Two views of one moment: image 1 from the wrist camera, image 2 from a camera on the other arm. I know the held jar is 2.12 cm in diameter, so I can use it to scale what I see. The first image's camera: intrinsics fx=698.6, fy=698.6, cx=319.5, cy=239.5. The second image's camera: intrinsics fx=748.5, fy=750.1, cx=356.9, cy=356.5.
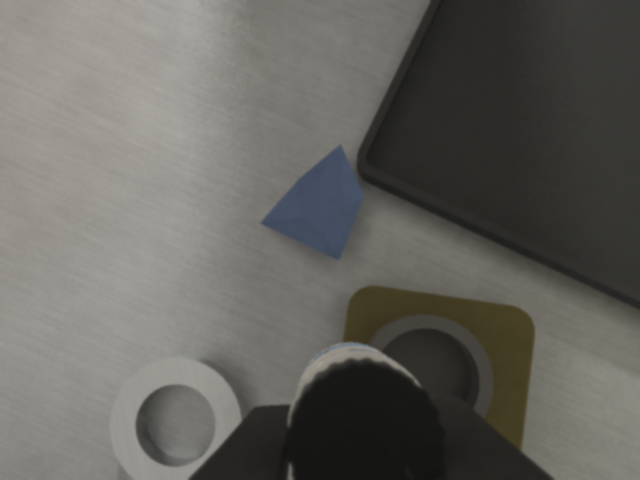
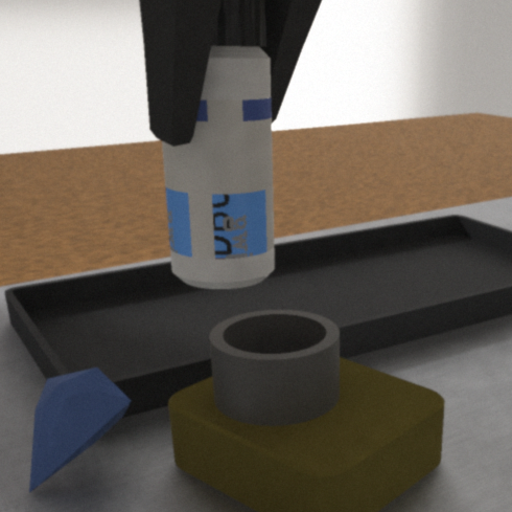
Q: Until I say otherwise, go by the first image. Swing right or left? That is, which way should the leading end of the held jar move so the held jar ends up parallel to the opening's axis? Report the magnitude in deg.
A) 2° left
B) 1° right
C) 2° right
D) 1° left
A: C
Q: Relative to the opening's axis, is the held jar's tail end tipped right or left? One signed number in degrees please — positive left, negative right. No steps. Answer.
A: -2
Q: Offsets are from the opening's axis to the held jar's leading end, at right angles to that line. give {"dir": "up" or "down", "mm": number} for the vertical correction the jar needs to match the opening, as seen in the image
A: {"dir": "up", "mm": 0.7}
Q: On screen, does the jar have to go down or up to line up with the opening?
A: Up
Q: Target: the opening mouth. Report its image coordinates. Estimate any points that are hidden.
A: (426, 381)
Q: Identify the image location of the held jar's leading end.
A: (350, 393)
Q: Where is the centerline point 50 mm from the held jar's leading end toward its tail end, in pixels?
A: (362, 434)
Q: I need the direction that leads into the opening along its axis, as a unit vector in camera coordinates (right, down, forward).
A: [0.05, 0.10, 0.99]
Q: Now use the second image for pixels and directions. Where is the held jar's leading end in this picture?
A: (224, 276)
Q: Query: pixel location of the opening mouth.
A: (275, 332)
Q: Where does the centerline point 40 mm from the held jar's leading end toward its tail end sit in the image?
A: (214, 73)
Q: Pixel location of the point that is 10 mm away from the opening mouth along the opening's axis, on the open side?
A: (273, 293)
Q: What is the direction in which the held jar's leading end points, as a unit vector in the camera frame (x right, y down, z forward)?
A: [-0.02, 0.92, 0.38]
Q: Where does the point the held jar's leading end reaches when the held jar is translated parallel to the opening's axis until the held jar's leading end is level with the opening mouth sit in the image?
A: (229, 359)
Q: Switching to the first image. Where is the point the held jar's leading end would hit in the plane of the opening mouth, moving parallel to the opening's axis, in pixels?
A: (350, 384)
